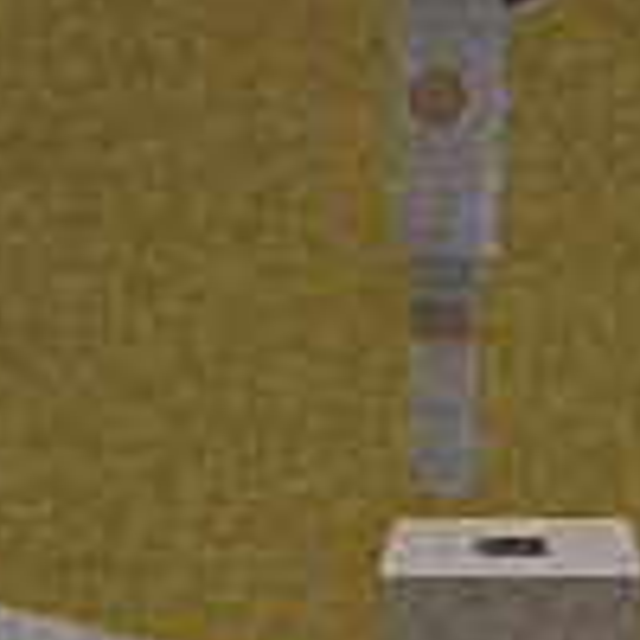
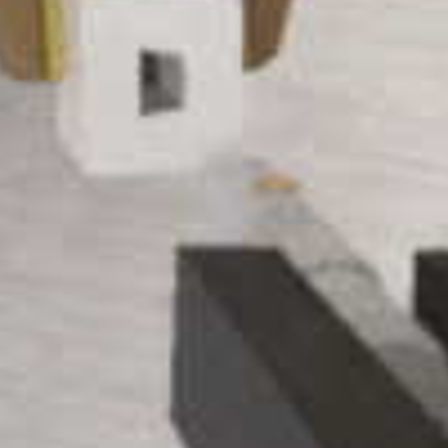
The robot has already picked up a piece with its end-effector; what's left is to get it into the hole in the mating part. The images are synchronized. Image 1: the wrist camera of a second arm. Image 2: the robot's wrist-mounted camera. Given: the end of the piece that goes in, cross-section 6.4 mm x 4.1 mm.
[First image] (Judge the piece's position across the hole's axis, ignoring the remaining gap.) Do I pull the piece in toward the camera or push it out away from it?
Pull it in toward the camera, 11 mm.

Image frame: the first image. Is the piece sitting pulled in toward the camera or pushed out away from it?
Pushed out away from the camera, 11 mm.

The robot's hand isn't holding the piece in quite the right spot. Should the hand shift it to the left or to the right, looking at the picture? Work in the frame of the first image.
It should shift it to the right.

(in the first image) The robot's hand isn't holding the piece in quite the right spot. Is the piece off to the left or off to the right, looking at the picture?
It's off to the left.

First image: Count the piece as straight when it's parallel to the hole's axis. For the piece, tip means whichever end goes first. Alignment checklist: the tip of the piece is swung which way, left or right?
left

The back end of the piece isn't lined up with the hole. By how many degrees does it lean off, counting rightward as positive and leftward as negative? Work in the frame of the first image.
+2°
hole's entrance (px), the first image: (512, 545)
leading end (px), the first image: (439, 483)
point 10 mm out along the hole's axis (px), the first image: (512, 398)
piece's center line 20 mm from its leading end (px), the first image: (445, 204)
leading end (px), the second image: (219, 185)
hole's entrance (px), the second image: (162, 82)
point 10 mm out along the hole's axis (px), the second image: (180, 98)
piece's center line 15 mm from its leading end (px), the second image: (247, 220)
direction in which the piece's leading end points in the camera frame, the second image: [0.06, -0.14, 0.99]
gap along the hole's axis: 2 mm
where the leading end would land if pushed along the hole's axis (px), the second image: (215, 180)
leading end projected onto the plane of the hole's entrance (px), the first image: (439, 515)

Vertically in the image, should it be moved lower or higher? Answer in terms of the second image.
Higher

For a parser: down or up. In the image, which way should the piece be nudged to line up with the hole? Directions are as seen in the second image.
up
